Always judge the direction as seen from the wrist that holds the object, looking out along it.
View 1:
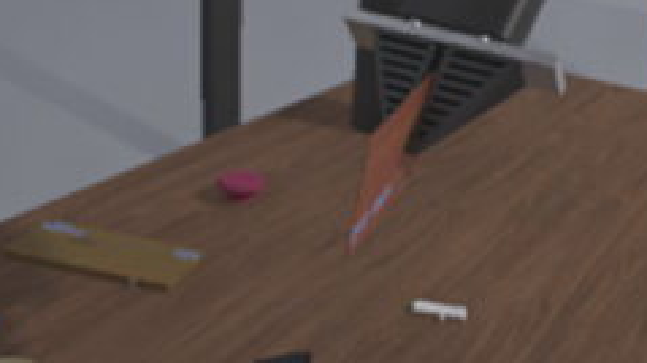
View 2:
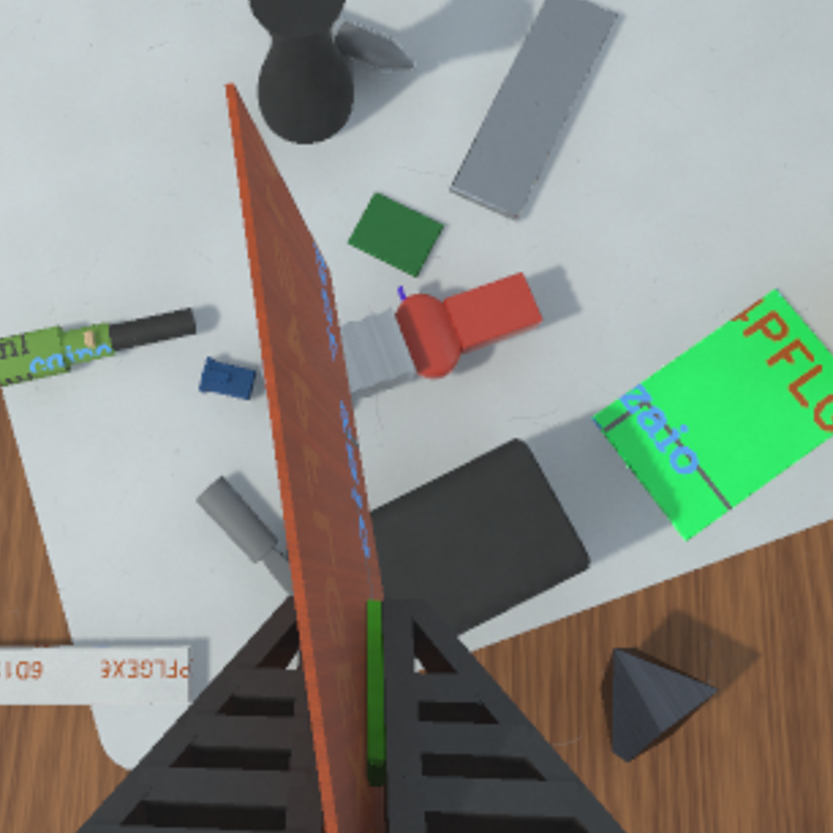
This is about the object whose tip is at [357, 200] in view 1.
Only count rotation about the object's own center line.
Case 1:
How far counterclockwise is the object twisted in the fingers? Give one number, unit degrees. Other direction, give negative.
9
